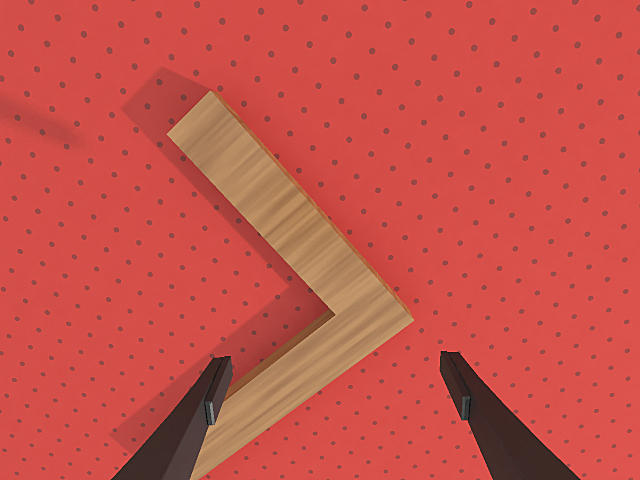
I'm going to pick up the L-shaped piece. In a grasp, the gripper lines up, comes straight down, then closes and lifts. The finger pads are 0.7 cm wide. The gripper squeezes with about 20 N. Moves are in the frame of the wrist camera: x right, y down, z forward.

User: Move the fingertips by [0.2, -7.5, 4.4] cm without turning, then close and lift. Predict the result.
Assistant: A finger hits the L-shaped piece on the way in.

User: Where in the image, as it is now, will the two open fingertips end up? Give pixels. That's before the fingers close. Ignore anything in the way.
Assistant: [260, 146] and [413, 140]

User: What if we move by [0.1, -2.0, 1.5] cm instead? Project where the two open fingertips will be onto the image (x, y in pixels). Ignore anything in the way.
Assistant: [246, 290] and [431, 285]

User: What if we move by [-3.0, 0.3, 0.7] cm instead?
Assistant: [142, 366] and [337, 362]

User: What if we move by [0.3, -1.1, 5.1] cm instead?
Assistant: [265, 301] and [412, 297]

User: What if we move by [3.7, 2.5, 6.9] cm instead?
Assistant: [343, 373] and [476, 370]

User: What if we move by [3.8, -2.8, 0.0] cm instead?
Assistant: [359, 269] and [568, 263]

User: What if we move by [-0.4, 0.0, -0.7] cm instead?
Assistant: [213, 372] and [432, 367]

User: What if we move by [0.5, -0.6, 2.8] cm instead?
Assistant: [263, 326] and [432, 322]

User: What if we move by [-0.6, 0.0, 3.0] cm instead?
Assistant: [232, 340] and [398, 336]
